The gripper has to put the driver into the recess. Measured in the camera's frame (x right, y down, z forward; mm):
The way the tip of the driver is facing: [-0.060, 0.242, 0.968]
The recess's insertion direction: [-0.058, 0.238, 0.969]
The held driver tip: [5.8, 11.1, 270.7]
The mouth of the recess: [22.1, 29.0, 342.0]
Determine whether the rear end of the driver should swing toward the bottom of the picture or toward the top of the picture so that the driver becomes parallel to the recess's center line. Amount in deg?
0°
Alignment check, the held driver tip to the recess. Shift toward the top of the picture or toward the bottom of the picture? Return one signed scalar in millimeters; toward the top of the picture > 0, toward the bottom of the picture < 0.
-0.4
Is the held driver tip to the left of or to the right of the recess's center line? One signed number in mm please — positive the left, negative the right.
20.5
